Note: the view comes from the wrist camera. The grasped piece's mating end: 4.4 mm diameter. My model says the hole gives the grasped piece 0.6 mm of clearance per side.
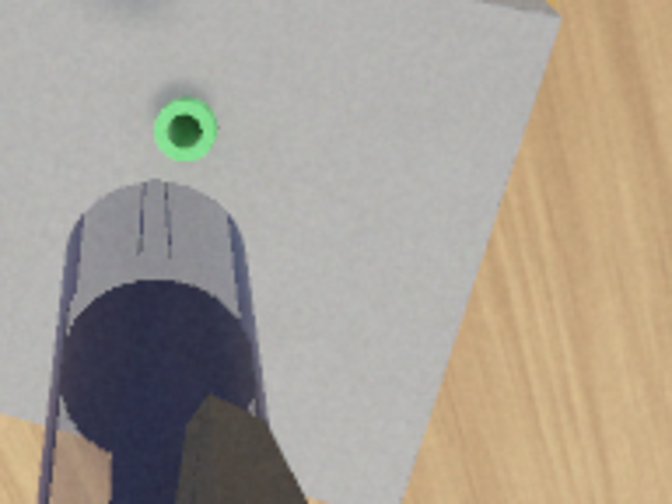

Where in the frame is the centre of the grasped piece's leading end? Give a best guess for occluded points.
[154, 189]

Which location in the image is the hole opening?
[184, 131]

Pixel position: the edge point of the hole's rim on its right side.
[202, 132]

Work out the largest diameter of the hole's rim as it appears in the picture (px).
36

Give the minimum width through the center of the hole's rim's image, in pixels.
35

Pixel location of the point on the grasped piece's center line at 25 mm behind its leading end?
[155, 280]

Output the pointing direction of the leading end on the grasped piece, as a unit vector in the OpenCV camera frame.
[0.04, -0.53, 0.85]

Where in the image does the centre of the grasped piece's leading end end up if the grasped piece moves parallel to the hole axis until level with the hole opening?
[179, 150]

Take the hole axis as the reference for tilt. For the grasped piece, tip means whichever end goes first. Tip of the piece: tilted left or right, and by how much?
Left by 10°

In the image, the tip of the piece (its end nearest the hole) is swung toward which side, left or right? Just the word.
left

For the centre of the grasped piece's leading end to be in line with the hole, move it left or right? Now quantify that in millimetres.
0.7 mm right

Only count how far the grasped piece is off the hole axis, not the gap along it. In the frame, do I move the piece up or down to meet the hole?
up

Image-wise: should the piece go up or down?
Up

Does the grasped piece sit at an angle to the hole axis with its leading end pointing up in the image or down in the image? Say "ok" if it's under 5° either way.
Up

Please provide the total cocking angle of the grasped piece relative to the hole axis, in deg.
15
